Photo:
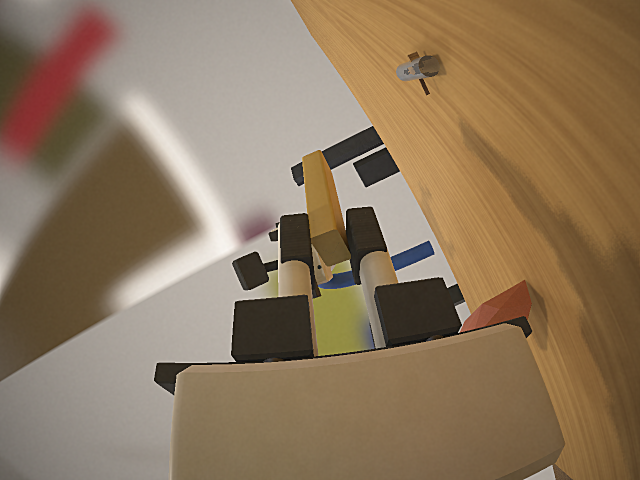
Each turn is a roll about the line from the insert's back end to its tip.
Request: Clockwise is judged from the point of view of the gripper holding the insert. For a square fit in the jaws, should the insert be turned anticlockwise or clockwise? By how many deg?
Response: clockwise, 20°
